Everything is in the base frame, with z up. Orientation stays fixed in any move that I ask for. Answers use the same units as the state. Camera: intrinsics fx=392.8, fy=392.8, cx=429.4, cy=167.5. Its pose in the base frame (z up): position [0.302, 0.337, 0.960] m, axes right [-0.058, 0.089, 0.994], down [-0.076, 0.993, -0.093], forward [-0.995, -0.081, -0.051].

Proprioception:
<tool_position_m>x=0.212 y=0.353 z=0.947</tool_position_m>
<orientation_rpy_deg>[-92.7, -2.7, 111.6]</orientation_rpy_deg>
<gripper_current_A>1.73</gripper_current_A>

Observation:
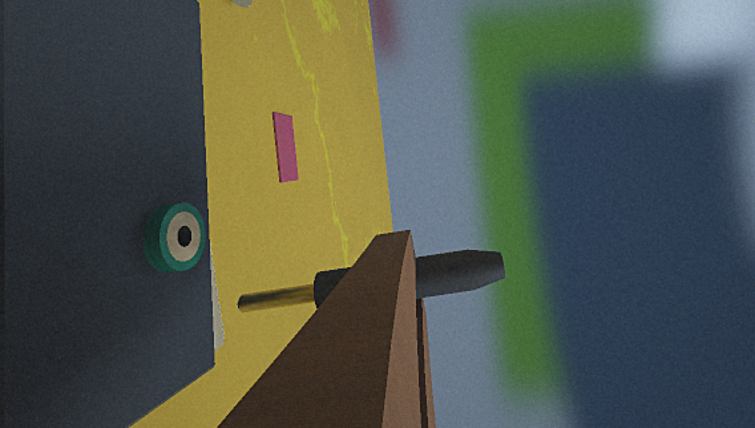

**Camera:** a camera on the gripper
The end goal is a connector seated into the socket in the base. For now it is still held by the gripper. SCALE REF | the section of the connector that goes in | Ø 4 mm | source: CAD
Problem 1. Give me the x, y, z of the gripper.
x=0.212 y=0.353 z=0.947
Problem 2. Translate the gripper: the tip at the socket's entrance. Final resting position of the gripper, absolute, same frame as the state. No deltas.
x=0.218 y=0.337 z=0.939
